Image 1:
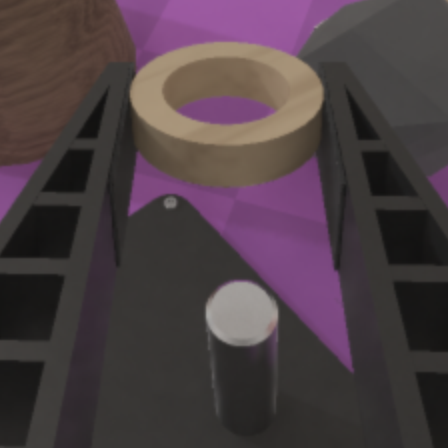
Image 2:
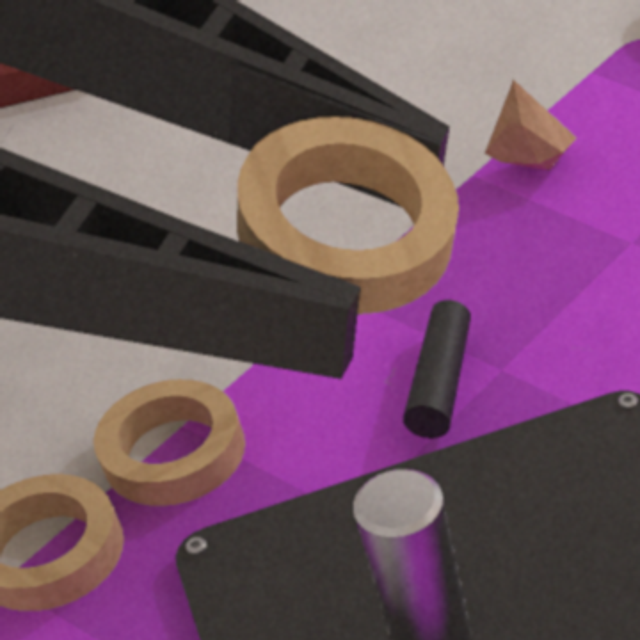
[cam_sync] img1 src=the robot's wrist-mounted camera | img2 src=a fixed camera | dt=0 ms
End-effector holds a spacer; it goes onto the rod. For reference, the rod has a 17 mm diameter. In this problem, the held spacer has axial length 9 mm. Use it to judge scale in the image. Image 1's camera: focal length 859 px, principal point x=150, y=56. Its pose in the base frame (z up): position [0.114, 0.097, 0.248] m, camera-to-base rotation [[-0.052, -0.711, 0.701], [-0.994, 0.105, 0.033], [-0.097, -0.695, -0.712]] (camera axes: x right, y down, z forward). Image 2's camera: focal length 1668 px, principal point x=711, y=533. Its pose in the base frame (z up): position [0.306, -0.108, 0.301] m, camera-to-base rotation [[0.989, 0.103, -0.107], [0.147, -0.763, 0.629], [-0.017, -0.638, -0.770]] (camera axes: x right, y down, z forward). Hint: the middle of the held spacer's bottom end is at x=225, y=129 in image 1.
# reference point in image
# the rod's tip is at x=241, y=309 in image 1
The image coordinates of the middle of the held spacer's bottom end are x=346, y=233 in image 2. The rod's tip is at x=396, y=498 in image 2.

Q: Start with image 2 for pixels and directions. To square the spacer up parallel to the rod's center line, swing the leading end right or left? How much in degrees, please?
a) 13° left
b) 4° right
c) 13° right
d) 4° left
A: c

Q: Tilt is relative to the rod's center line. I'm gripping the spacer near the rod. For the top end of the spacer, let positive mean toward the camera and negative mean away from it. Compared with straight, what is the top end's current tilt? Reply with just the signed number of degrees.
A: 10

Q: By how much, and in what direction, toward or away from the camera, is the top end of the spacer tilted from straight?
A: 10° toward the camera
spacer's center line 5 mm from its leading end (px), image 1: x=225, y=106
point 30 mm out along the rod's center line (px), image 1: x=238, y=240
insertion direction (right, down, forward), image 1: [0.10, 0.70, 0.71]
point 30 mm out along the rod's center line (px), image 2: x=369, y=387
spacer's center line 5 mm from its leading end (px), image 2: x=348, y=212
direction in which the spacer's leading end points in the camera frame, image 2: [-0.24, 0.54, 0.81]
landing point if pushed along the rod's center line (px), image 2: x=408, y=494
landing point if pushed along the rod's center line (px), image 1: x=235, y=302
